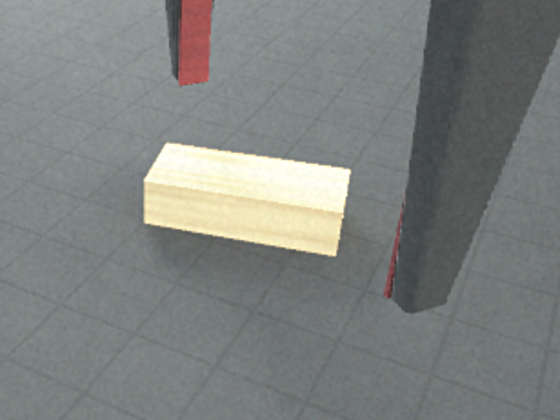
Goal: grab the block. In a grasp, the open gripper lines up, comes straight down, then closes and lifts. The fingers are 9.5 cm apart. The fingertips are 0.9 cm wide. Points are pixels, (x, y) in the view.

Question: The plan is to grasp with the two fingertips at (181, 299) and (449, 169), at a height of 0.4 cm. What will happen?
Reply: It slips out as the fingers close.
